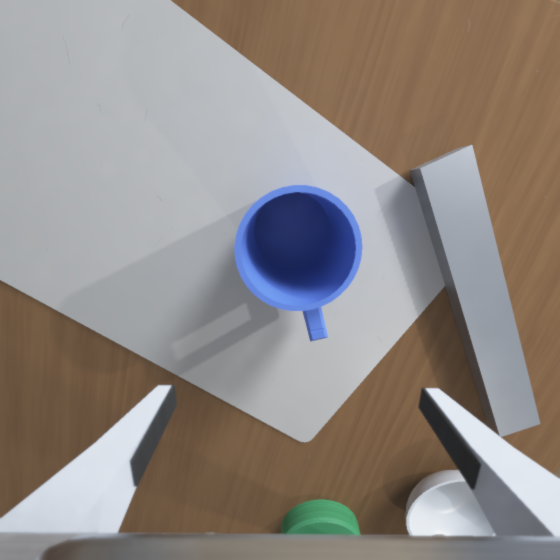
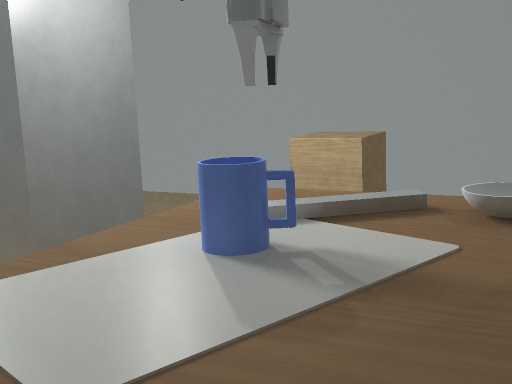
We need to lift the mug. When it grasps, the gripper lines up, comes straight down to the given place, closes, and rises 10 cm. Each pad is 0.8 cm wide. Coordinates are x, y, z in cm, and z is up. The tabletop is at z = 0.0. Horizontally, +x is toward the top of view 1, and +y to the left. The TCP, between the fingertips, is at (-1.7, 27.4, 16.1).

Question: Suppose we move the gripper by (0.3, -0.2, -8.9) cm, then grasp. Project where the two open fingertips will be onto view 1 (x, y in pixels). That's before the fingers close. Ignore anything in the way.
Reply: (226, 297) and (358, 298)

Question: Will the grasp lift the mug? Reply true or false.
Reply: true
